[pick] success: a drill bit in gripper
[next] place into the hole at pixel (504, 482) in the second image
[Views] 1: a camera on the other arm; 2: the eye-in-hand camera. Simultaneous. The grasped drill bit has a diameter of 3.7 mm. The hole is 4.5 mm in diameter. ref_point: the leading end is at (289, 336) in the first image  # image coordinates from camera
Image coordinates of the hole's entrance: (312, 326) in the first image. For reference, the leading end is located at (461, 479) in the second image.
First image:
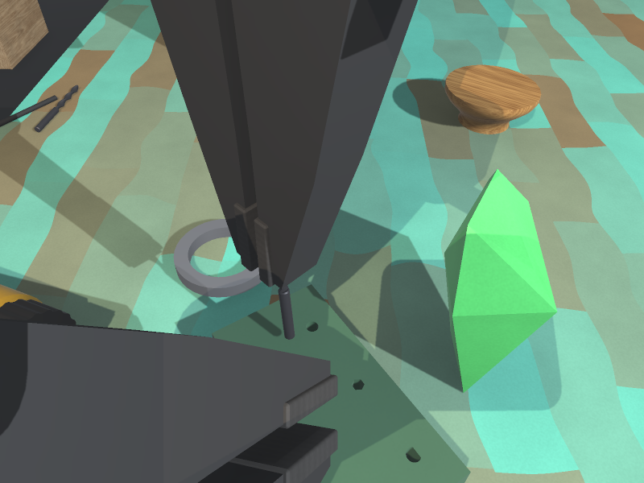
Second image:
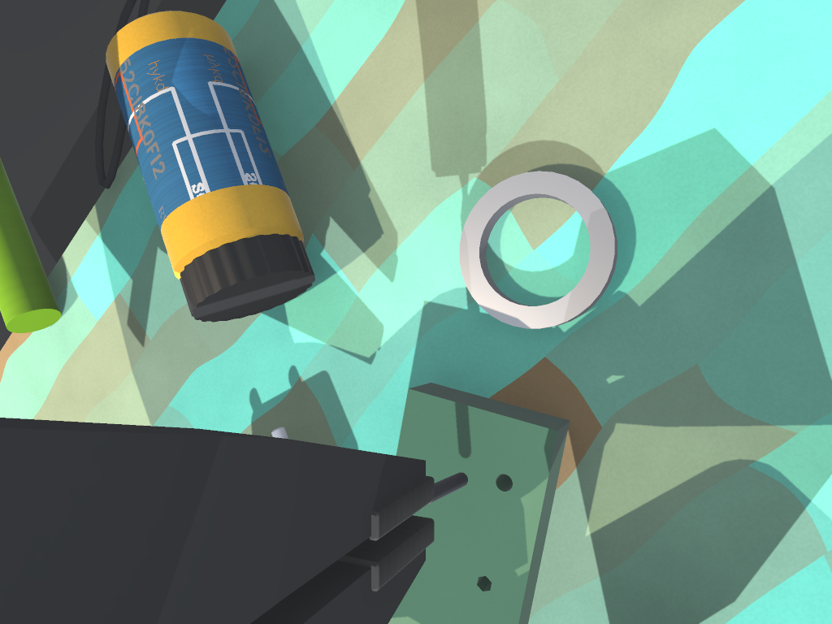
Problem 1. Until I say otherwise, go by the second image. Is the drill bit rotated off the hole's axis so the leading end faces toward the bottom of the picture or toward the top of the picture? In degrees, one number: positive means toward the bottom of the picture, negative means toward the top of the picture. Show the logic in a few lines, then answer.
Leading end at (461, 479)
10 mm back along its center line: (447, 485)
If it were straight, that would be at (447, 489)
The difference has a component of 3.7 px toward the top of the picture
At about 4.04 px/mm, that's 3.7 / 4.04 = 0.9 mm
Its back end leans asin(0.9 / 10) = 5° that way, so its leading end points toward the bottom of the picture
Final answer: 5
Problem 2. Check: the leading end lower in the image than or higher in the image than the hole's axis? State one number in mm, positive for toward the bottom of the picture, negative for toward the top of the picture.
-0.6
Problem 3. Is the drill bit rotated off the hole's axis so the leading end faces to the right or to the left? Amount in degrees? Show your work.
Leading end at (461, 479)
10 mm back along its center line: (447, 485)
If it were straight, that would be at (447, 489)
The difference has a component of 0.1 px to the right
At about 3.78 px/mm, that's 0.1 / 3.78 = 0.0 mm
Its back end leans asin(0.0 / 10) = 0° that way
Final answer: 0 degrees
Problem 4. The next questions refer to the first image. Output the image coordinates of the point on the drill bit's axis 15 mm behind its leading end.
(285, 307)
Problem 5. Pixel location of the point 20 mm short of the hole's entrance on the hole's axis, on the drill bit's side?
(312, 291)
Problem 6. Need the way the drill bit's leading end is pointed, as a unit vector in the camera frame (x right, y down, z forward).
[0.04, 0.76, 0.65]
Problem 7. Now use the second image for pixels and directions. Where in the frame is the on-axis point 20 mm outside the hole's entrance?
(478, 505)
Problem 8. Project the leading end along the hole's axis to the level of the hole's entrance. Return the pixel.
(466, 475)
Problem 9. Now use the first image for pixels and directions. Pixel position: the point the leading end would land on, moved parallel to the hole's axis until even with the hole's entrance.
(290, 342)
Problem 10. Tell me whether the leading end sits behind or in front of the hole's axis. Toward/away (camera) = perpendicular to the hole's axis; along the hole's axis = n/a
In front
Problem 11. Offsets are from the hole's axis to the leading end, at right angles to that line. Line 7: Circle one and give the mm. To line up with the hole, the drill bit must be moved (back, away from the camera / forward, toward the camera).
Back, away from the camera, 6.5 mm
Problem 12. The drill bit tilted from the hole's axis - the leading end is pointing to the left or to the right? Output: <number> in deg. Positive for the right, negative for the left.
3
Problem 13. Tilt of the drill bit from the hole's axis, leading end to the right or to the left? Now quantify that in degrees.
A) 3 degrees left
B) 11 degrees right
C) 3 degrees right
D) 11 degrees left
C
